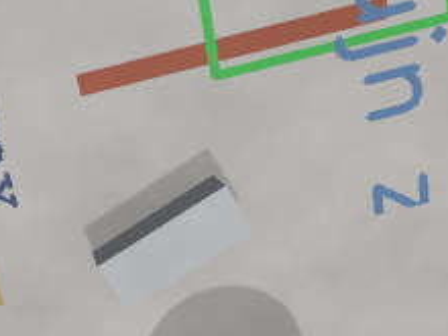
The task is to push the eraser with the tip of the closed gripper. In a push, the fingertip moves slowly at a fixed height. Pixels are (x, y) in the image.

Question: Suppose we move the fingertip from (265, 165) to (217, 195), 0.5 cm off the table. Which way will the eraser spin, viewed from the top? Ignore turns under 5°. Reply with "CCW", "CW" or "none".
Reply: none
